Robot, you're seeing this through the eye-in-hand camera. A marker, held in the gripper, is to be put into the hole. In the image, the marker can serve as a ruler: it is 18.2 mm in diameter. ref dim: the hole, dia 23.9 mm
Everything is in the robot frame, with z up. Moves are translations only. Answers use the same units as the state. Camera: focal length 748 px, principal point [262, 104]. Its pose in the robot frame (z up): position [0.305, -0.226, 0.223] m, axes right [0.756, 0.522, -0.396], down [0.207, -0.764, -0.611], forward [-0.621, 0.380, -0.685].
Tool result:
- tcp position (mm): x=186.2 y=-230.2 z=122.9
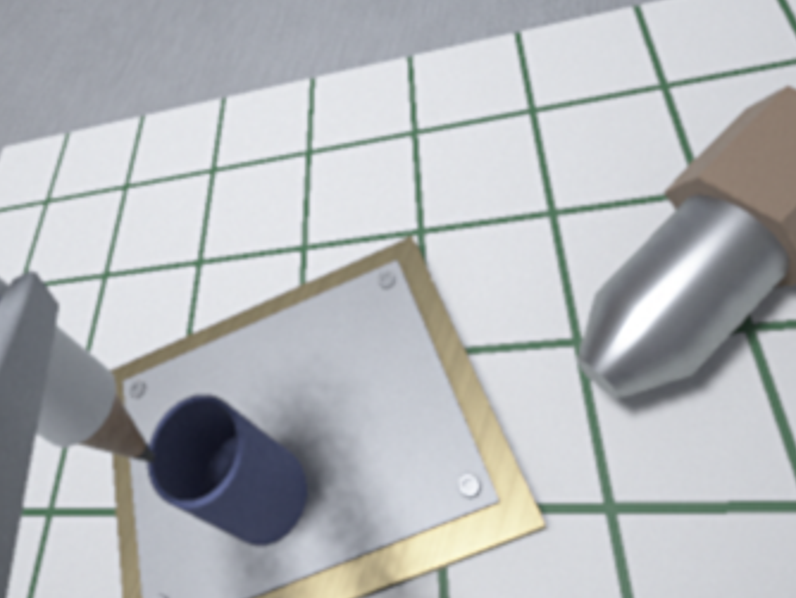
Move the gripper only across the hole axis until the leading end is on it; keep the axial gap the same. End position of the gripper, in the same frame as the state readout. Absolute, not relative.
x=188.3 y=-223.3 z=122.9
